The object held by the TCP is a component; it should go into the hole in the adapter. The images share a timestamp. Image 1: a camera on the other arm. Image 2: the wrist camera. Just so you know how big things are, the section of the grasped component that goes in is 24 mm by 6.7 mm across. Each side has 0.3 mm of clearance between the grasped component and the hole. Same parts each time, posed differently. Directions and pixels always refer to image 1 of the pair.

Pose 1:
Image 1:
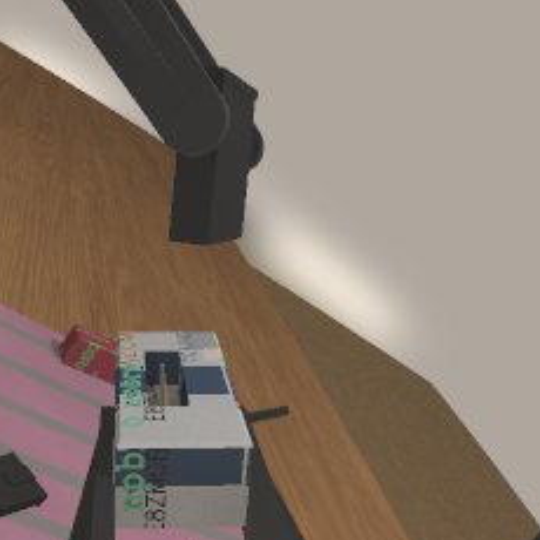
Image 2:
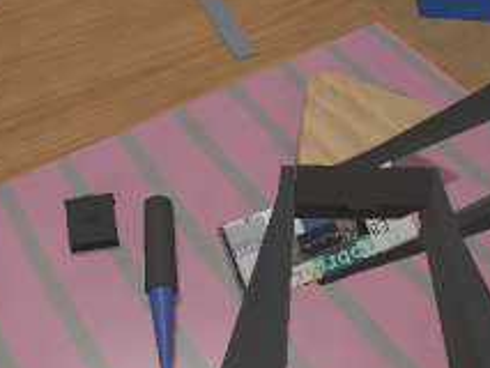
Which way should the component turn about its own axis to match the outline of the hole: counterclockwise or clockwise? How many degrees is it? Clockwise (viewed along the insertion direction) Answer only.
counterclockwise, 23°
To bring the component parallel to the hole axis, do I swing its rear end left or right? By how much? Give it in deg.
left, 4°
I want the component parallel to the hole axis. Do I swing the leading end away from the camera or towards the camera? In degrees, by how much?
away, 9°
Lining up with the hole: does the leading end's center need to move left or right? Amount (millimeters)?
left, 7.1 mm
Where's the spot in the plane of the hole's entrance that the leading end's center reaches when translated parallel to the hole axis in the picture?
(202,376)
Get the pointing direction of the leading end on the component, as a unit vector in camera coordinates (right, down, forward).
[-0.09, 0.98, 0.16]

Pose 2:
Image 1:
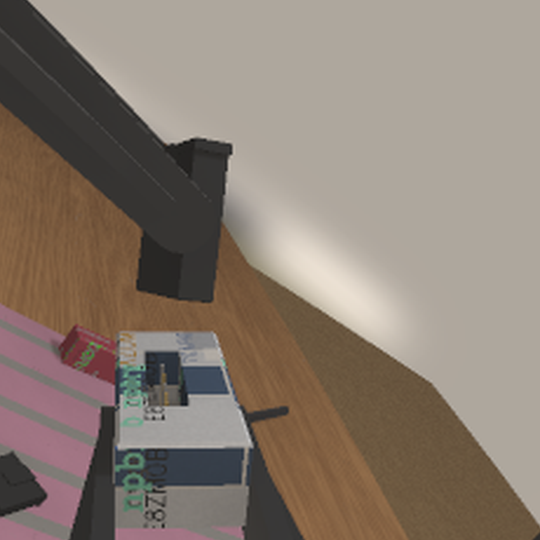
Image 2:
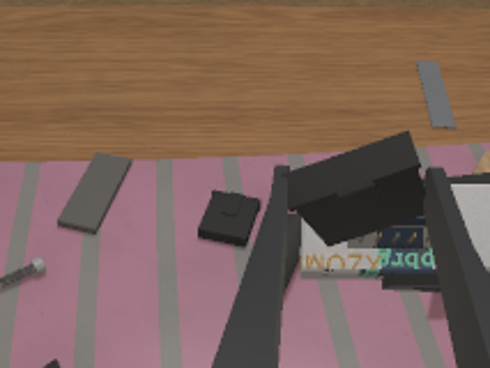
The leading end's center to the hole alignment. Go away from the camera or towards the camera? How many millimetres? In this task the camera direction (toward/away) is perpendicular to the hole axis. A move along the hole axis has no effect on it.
towards, 6.9 mm
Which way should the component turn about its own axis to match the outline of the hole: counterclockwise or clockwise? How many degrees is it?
clockwise, 16°
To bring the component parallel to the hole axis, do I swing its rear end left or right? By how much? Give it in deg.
left, 5°
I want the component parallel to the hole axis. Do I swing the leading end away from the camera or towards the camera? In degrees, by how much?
away, 16°
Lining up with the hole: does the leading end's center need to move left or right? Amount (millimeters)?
left, 0.8 mm
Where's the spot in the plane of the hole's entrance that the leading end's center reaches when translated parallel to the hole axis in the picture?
(169,361)
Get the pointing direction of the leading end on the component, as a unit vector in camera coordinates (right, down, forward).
[-0.11, 0.99, 0.03]

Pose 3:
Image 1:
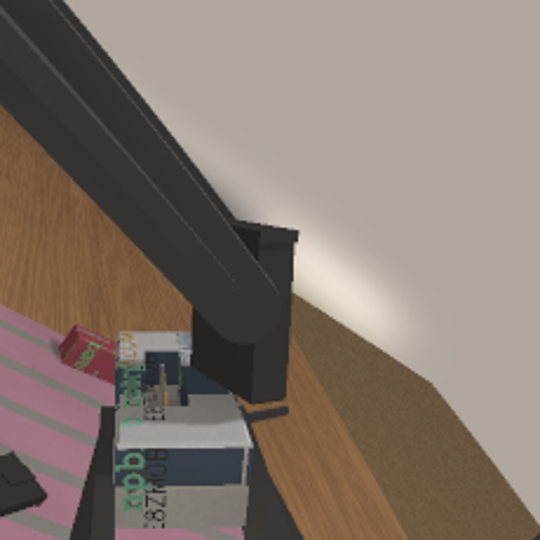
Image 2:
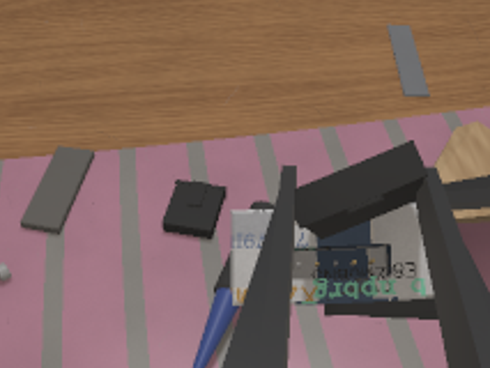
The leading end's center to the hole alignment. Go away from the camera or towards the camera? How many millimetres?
away, 5.6 mm
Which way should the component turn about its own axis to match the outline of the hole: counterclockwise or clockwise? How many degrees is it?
clockwise, 19°
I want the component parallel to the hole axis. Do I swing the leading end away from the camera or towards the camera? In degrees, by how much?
away, 8°
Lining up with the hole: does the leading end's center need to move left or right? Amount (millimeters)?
left, 12.9 mm
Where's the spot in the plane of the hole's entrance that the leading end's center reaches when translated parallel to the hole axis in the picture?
(234,391)
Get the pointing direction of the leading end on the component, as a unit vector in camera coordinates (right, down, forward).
[-0.01, 0.99, 0.17]

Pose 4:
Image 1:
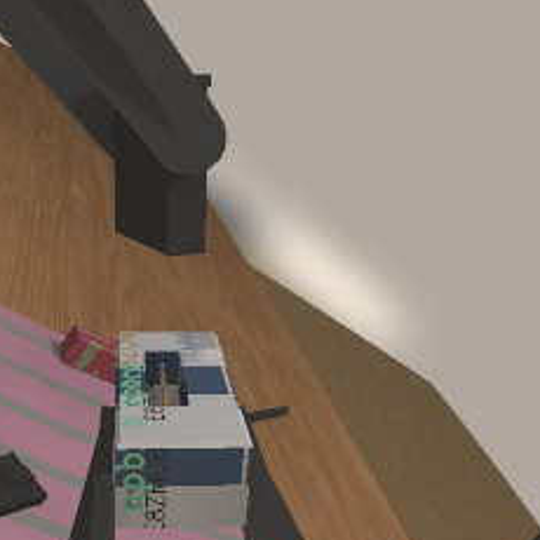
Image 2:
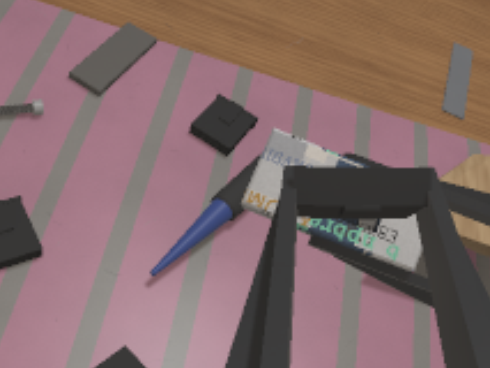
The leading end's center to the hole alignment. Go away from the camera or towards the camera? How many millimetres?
away, 1.8 mm
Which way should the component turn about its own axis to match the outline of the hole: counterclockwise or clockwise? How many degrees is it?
clockwise, 21°
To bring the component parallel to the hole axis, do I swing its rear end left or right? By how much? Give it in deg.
0°
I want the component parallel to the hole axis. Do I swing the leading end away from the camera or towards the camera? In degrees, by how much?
away, 3°
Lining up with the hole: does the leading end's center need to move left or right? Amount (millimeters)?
right, 2.0 mm
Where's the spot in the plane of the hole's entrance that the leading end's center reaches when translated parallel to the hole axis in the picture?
(154,379)
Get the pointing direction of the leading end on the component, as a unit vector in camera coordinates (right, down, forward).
[0.00, 0.97, 0.25]

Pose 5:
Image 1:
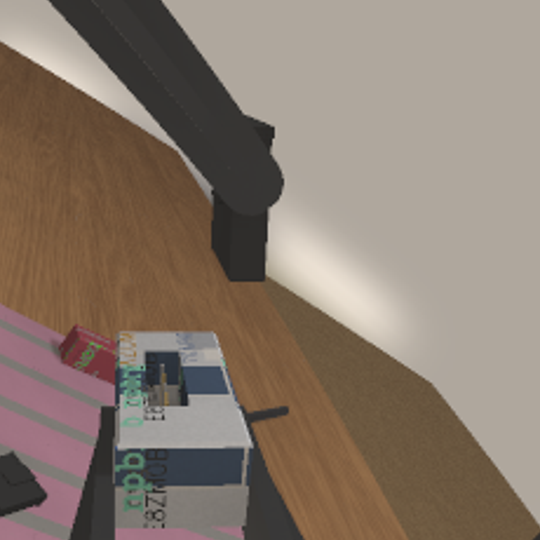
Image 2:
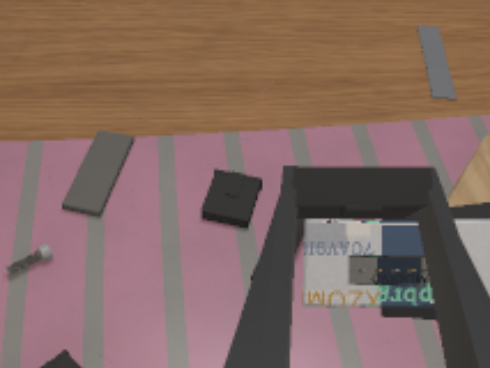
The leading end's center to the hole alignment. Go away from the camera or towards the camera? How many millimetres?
towards, 14.8 mm
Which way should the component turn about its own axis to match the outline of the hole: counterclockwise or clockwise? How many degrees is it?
clockwise, 1°
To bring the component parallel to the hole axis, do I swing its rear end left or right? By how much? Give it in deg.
0°
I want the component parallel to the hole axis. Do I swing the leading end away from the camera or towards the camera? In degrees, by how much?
towards, 1°
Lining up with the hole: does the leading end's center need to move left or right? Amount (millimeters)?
left, 12.9 mm
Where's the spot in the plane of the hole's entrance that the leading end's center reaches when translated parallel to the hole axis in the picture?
(231,348)
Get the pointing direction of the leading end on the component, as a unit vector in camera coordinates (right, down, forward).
[0.00, 0.95, 0.31]

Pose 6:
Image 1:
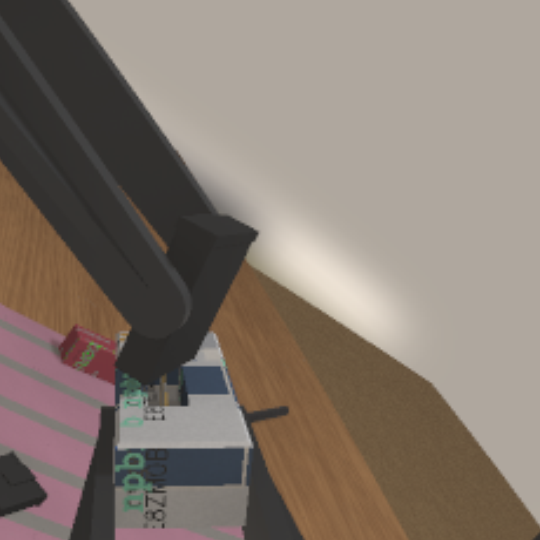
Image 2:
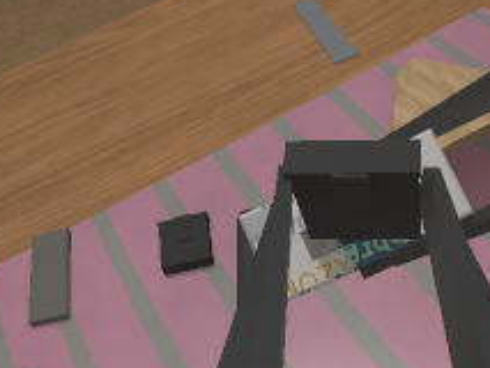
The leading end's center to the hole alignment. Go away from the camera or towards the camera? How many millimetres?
away, 1.5 mm
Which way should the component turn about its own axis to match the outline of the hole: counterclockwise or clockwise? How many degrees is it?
counterclockwise, 28°
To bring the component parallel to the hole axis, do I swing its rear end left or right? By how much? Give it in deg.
left, 23°
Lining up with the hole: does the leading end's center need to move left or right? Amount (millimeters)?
right, 1.6 mm
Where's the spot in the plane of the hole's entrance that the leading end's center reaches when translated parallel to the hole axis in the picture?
(156,378)
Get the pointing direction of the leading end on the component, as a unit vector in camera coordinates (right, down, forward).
[-0.39, 0.87, 0.29]
